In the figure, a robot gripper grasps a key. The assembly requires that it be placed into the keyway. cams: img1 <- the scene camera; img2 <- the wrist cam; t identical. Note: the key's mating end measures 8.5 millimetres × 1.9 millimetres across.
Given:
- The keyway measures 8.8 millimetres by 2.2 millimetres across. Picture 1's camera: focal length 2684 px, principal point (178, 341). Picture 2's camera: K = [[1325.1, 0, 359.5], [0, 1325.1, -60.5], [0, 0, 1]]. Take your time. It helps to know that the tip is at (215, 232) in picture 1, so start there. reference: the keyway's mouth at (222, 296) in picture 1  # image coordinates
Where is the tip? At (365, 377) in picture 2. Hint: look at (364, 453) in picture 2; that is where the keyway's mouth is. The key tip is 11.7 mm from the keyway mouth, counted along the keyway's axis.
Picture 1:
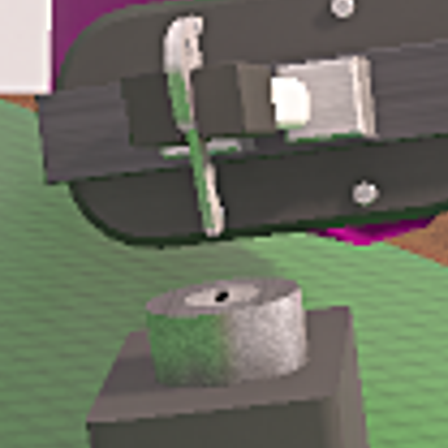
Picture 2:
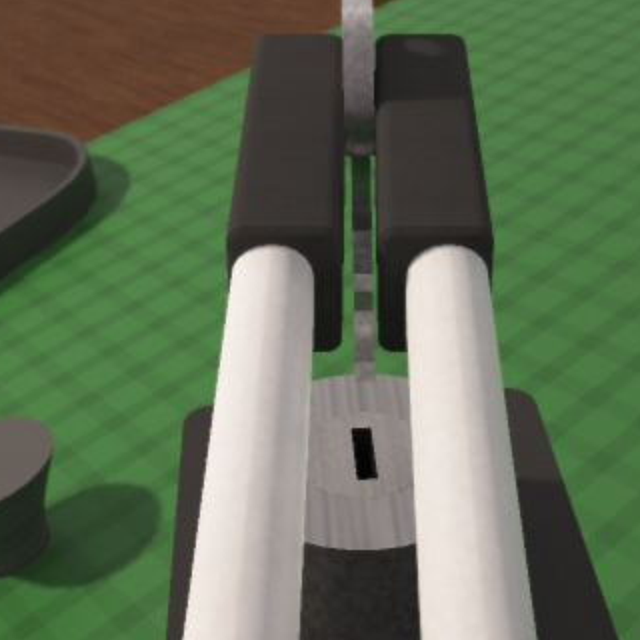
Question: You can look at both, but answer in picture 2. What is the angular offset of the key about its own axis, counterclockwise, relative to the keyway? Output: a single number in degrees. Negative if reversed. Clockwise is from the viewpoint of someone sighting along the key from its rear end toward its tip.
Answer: -5

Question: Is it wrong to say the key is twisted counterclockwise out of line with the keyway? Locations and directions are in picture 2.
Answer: Yes

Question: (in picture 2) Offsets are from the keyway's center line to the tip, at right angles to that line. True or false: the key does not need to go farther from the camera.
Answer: False

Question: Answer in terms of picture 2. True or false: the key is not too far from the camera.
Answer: True

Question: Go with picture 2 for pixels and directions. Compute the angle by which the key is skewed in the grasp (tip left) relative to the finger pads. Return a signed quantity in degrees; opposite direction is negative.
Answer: -1

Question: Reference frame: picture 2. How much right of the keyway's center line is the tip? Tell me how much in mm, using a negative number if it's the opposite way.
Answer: 0.2

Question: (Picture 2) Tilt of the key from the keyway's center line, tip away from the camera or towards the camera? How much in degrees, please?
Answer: towards, 14°

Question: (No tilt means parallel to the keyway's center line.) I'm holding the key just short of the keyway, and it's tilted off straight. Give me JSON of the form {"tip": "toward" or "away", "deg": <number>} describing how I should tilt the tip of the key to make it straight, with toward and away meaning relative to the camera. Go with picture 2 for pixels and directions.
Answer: {"tip": "away", "deg": 14}
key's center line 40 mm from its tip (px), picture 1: (178, 37)
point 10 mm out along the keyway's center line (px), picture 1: (214, 244)
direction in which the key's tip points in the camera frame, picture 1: [0.17, 0.87, 0.46]
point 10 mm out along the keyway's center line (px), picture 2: (362, 371)
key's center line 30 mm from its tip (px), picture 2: (359, 86)
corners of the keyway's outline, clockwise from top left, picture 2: (350, 428), (371, 427), (378, 479), (356, 480)
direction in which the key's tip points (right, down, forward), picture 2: [0.02, 1.00, 0.01]
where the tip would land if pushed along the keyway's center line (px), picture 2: (366, 474)
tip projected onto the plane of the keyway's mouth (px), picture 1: (223, 292)

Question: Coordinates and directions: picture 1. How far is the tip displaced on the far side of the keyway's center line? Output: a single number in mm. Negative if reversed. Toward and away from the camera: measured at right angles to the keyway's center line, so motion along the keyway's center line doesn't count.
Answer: 3.5
